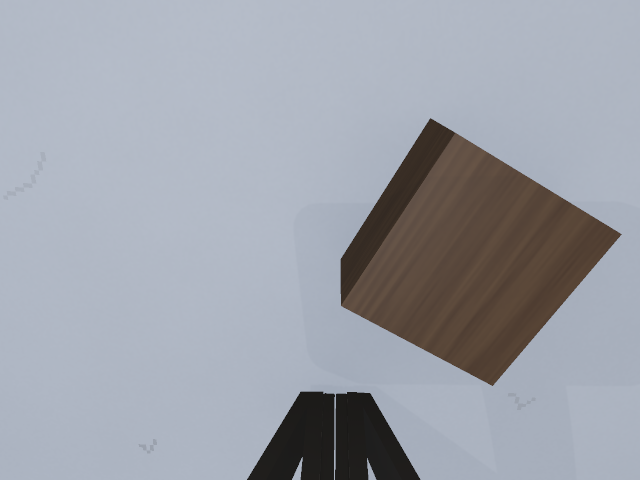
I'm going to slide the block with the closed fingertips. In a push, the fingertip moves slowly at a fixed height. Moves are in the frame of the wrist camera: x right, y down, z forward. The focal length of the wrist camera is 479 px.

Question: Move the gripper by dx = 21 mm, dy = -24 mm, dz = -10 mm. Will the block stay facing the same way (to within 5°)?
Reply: No.
